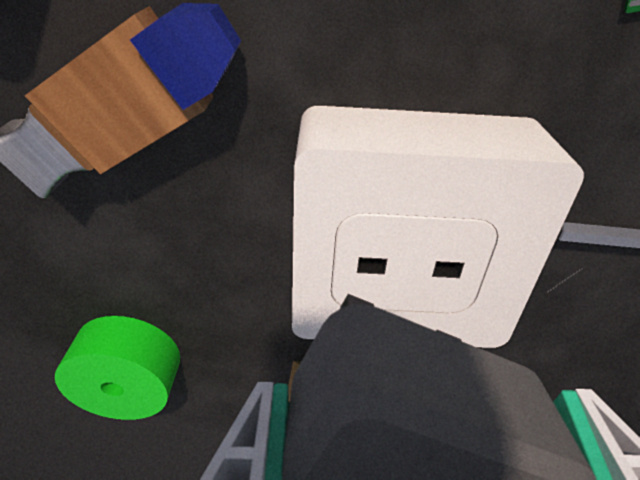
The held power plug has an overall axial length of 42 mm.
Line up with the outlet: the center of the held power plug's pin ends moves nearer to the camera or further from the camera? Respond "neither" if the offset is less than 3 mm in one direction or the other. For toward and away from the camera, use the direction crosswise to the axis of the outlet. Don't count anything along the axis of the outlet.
Further
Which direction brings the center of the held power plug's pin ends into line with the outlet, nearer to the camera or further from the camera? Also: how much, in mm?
10.6 mm further
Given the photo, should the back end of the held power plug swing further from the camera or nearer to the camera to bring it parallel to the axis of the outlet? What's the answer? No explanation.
Further
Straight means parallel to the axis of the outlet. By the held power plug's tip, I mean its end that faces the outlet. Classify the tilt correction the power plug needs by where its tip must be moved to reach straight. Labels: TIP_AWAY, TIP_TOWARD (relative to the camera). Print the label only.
TIP_TOWARD
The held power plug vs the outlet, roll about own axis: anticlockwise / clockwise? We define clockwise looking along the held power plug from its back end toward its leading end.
Clockwise
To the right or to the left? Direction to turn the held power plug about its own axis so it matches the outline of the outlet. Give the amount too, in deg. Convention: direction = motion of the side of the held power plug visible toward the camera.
21.3° left
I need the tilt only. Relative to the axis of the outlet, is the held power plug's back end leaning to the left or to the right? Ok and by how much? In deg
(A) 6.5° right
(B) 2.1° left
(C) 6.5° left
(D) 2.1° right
D
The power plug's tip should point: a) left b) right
b
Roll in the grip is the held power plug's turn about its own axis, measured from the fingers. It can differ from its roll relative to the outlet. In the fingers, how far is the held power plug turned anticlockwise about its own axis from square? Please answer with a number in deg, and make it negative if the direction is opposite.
-23.0
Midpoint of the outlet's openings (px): [410, 267]
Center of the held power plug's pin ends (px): [401, 322]
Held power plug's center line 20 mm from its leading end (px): [415, 387]
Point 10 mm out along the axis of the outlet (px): [415, 291]
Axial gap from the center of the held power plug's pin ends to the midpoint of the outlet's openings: 29.7 mm
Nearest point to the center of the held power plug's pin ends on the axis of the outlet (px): [427, 349]
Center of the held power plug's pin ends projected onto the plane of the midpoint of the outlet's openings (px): [388, 242]
